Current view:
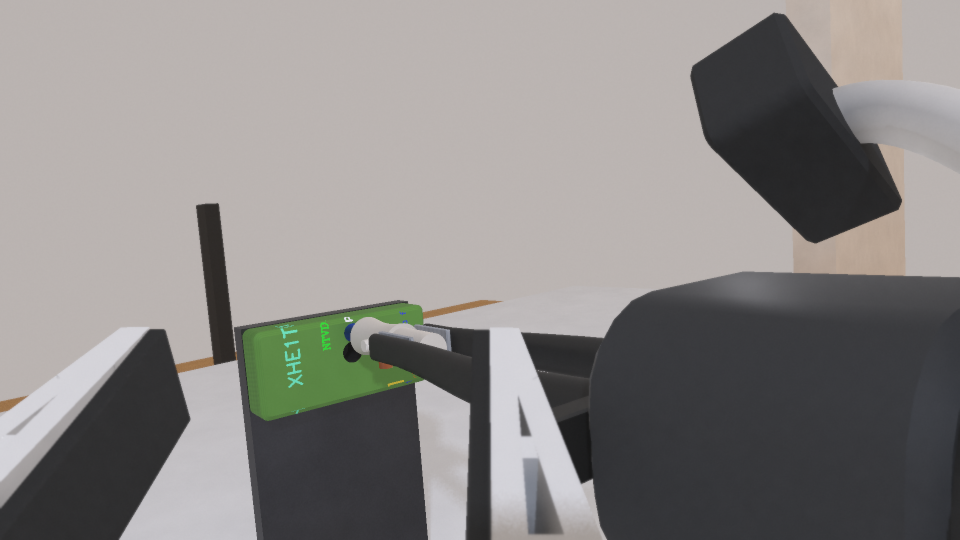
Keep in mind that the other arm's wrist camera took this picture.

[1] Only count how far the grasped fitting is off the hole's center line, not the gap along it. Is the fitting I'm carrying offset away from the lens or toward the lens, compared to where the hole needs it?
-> It's offset toward the lens.
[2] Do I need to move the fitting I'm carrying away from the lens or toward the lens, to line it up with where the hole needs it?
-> I need to move it away from the lens.
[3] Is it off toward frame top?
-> Yes
